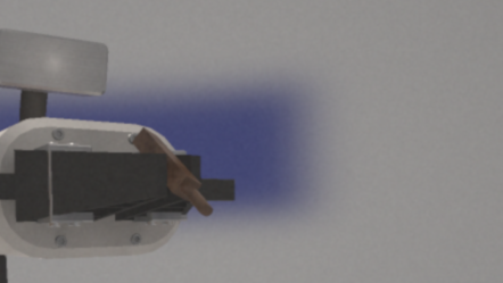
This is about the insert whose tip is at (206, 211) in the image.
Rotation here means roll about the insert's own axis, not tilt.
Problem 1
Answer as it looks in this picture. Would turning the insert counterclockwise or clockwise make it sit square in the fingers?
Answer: counterclockwise
